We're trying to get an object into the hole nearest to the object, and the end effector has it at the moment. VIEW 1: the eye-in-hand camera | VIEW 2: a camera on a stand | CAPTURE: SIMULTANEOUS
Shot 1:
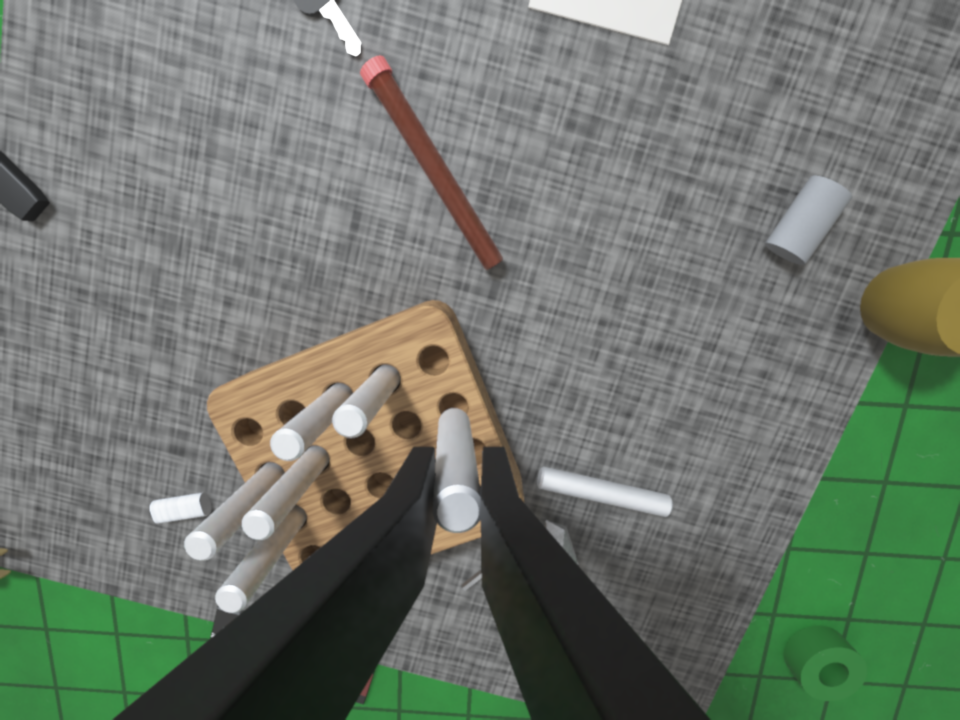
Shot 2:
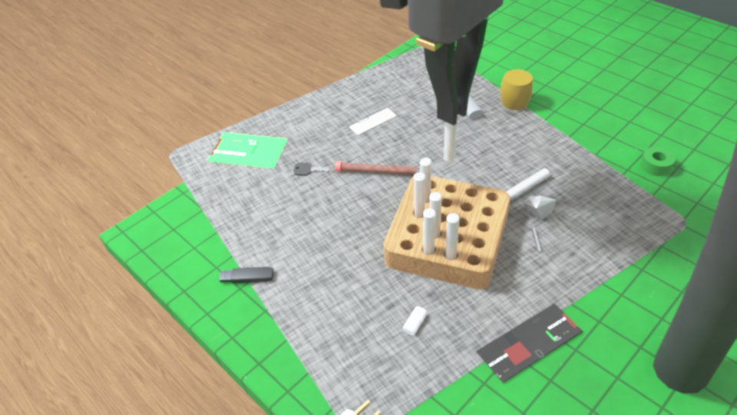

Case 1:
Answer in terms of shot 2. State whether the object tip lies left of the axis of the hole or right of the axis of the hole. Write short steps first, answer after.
Tip at (449, 159), hole at (451, 188)
Gap along the axis ≈ 35.4 mm
Pushed straight in, it lands at (448, 184)
Its miss has a component of 3.5 px left
Scale that way ≈ 0.94 px/mm
Offset = 3.5 / 0.94 = 3.7 mm
Answer: Left

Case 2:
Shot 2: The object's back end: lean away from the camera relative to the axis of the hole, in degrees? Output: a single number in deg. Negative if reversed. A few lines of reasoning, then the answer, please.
Tip at (449, 159)
30 mm back along its center line: (450, 134)
If it were straight, that would be at (450, 136)
The difference has a component of 2.1 px away from the camera
At about 0.64 px/mm, that's 2.1 / 0.64 = 3.3 mm
Its back end leans asin(3.3 / 30) = 6° that way, so its tip points towards the camera
Answer: 6

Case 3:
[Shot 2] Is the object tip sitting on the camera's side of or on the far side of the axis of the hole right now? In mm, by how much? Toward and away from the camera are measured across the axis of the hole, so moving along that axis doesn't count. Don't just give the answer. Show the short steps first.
Shot 2: tip at (449, 159), hole at (451, 188)
Shot 1: tip at (454, 422), hole at (453, 408)
Let g be the gap along the axis, d the offset away from shot 2's camera, and s the offset to the right in shot 2
s ≈ -3.7 mm
In shot 2 it looks 29.6 mm out along the axis: 0.71 g + 0.7 d = 29.6
In shot 1 it looks 4.8 mm out along the axis: 0.32 g - 0.7 d + 0.64 s = 4.8
Solving: g = 35.7 mm, d = 6.1 mm
Answer: 6.1 mm to the far side
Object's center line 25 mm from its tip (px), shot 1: (455, 446)
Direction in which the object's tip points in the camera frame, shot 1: [-0.07, -0.15, 0.99]
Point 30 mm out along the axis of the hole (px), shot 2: (452, 167)
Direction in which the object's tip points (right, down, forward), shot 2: [0.05, 0.77, 0.64]
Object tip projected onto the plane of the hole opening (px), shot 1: (460, 393)

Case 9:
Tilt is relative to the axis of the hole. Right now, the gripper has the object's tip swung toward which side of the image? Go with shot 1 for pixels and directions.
Left

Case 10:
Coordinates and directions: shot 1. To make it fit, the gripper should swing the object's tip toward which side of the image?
Right
